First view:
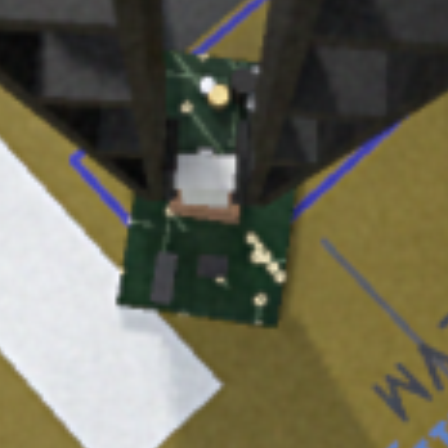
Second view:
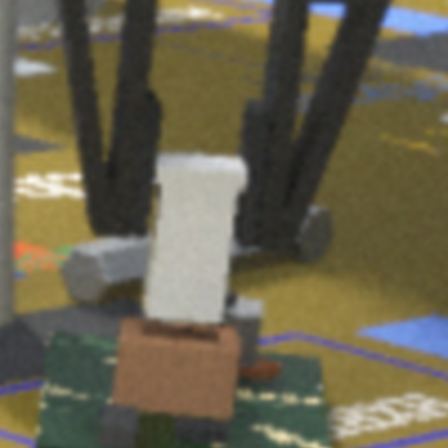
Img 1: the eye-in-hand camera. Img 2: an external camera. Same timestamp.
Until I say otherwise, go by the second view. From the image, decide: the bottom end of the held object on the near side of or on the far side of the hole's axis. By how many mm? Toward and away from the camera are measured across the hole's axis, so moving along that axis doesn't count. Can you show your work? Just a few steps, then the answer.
The second view: lower end at (182, 316), hole at (179, 332)
The first view: lower end at (206, 192), hole at (208, 183)
Let g be the gap along the axis, d the offset away from the second view's camera, and s the offset to the right in the second view
s ≈ 0.0 mm
In the second view it looks 1.8 mm out along the axis: 0.97 g + 0.24 d = 1.8
In the first view it looks -1.6 mm out along the axis: 0.25 g + 0.96 d - 0.13 s = -1.6
Solving: g = 2.4 mm, d = -2.3 mm
Final answer: near side, 2.3 mm

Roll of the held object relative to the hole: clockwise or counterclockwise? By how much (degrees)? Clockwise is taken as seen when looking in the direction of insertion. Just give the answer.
counterclockwise, 5°

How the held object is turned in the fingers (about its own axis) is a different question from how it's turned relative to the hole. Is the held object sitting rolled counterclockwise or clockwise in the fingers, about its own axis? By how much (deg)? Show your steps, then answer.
Across its lower end, its midline runs from (145, 314) to (219, 318)
Square in the fingers, that would run from (145, 314) to (219, 318)
So it's rolled about 0°
Final answer: 0°
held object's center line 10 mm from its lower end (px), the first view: (205, 181)
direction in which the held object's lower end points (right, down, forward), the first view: [0.01, 0.12, 0.99]
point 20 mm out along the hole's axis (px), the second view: (199, 158)
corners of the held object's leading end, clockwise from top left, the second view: (143, 307), (216, 312), (221, 325), (146, 320)
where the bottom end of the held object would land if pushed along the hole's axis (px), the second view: (179, 337)
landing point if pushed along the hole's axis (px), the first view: (206, 195)
